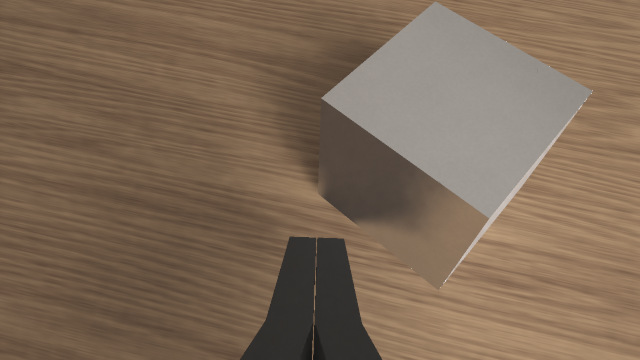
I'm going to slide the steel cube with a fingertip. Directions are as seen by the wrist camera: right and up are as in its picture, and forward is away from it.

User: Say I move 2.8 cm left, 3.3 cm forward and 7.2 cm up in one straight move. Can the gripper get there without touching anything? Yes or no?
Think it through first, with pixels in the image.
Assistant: Path of the gripper's tip: (315, 267) to (222, 3)
Height above the table: 3.4 cm to 4.2 cm
Nothing is in the way.
Answer: Yes

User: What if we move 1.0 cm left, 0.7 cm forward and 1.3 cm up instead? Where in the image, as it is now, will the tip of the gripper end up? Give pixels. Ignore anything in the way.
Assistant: (274, 209)

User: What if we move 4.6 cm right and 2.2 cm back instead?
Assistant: (565, 288)
